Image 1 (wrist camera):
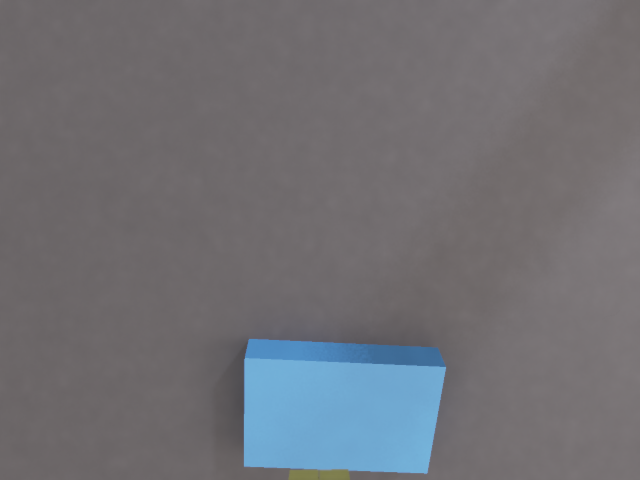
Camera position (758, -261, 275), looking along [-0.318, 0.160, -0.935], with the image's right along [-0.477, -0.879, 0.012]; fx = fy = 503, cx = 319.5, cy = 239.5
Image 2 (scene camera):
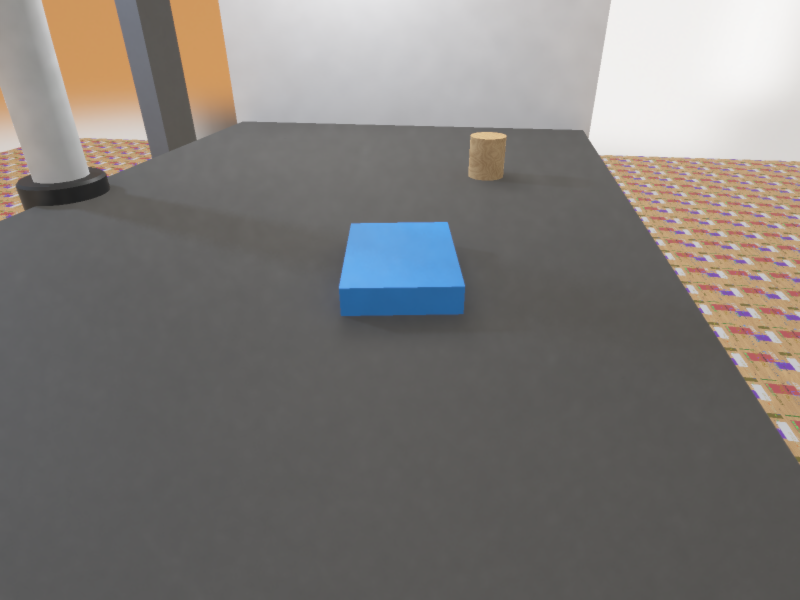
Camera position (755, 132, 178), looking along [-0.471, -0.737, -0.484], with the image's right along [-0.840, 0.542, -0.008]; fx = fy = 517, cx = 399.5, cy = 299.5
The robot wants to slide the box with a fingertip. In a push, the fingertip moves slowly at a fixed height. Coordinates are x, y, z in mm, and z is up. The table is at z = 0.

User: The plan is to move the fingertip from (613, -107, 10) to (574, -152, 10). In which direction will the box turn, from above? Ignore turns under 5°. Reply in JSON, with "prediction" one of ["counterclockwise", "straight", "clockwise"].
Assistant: {"prediction": "straight"}
